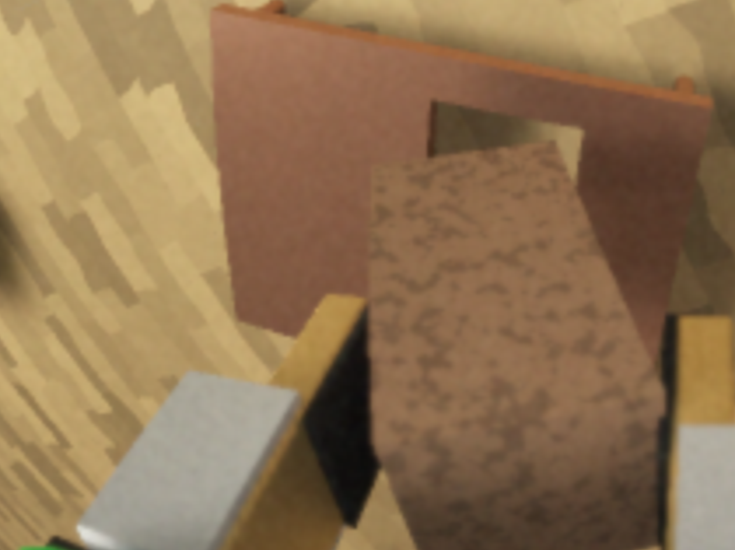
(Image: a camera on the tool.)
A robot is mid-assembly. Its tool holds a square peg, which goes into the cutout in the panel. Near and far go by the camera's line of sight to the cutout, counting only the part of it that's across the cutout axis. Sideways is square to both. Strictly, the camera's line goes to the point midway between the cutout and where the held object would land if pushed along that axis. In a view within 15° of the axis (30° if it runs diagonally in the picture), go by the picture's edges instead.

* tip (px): (475, 230)
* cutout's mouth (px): (498, 183)
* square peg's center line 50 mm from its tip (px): (515, 420)
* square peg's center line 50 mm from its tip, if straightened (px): (391, 409)
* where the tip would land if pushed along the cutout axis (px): (506, 166)
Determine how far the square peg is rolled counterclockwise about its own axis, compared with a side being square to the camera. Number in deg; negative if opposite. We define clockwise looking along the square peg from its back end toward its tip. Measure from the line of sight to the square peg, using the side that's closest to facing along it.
-2
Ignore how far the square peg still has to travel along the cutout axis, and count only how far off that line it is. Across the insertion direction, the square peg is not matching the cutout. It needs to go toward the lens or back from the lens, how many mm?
Back from the lens, 4.9 mm.
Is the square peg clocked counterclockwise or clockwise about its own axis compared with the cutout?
counterclockwise
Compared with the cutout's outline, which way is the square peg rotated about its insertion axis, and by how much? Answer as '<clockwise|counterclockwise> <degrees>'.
counterclockwise 11
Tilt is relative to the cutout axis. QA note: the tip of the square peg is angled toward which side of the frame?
Left
